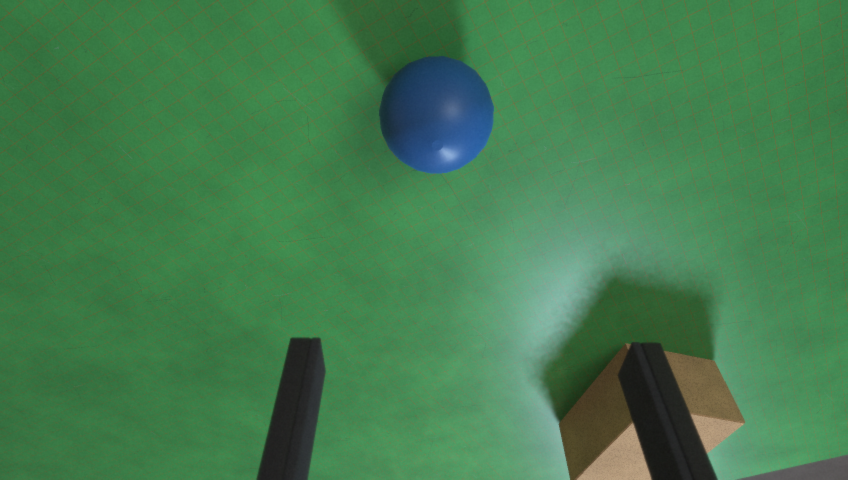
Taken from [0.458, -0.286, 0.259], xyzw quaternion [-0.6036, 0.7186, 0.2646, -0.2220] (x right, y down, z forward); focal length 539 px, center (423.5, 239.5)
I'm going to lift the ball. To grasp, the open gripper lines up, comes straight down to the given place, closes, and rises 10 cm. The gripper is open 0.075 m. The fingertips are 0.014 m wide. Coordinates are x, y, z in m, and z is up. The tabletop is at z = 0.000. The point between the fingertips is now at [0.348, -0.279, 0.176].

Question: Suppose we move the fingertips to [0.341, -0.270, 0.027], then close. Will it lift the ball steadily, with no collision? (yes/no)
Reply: yes

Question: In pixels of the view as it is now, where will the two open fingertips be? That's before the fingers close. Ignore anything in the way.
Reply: [354, 109] and [513, 112]

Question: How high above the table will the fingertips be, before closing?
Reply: 0.027 m
